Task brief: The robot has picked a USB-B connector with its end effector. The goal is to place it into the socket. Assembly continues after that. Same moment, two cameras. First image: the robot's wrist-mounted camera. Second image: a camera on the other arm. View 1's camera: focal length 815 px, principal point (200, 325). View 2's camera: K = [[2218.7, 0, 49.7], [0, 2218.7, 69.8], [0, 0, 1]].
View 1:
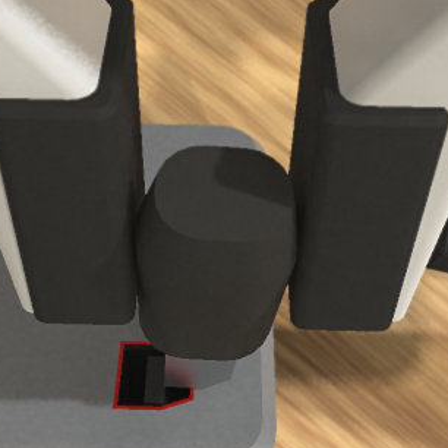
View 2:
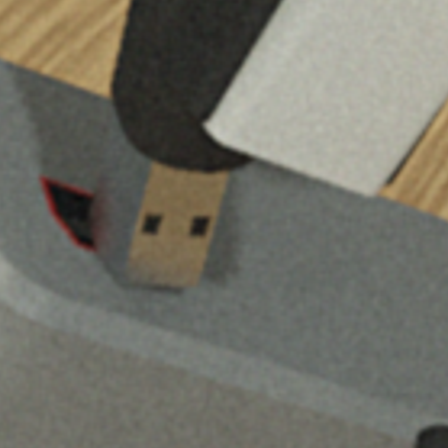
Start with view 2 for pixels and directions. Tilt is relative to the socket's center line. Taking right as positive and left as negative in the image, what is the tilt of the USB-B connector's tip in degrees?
14°

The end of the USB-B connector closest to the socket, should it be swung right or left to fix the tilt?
It should be swung left.

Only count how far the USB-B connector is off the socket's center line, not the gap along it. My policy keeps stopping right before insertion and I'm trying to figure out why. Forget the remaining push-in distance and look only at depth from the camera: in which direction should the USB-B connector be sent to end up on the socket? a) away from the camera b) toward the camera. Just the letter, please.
a

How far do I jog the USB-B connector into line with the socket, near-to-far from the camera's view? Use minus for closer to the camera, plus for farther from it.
+3.2 mm

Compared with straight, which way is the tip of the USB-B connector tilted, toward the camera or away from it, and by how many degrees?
Away from the camera, 12°

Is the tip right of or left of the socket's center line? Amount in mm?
Right, 4.0 mm
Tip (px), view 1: (198, 354)
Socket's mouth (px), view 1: (155, 375)
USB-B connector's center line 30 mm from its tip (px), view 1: (219, 223)
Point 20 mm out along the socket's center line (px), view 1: (147, 246)
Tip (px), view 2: (148, 256)
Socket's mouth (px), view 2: (103, 225)
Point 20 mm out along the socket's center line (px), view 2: (234, 7)
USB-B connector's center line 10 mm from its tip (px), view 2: (177, 145)
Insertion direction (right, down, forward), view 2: [-0.46, 0.80, 0.38]
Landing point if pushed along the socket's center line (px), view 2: (140, 270)
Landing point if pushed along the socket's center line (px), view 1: (198, 361)
